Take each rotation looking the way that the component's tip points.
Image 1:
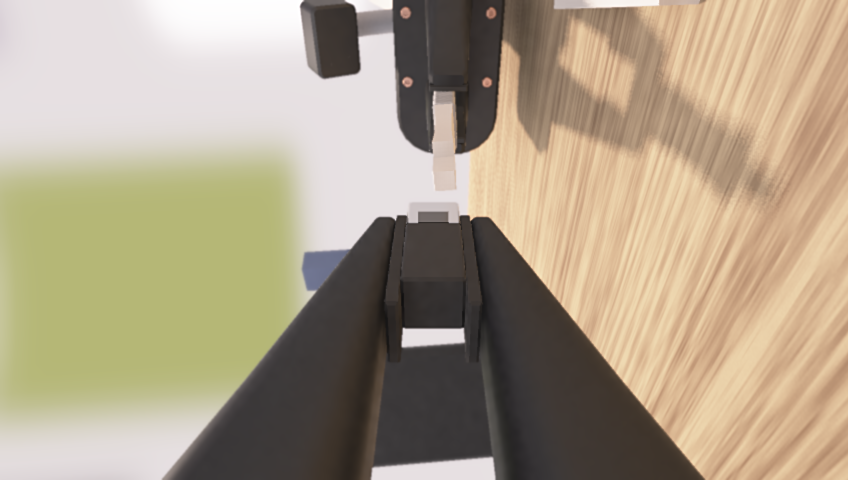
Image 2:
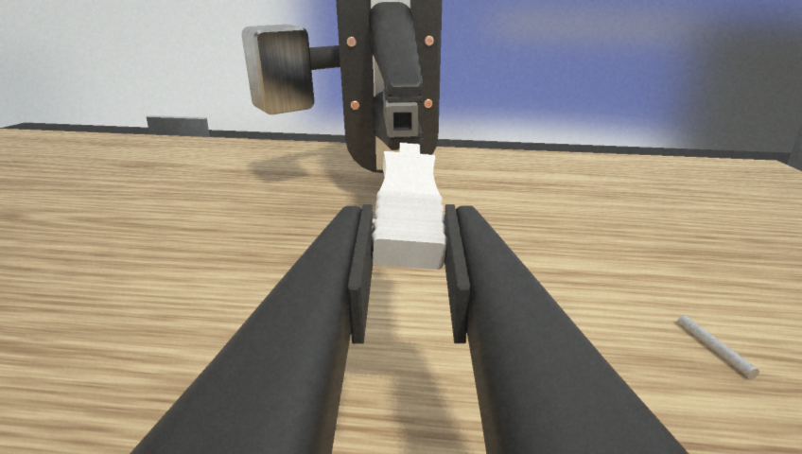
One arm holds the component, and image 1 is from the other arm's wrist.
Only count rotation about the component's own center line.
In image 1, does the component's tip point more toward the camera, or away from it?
toward
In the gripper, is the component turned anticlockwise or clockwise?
clockwise
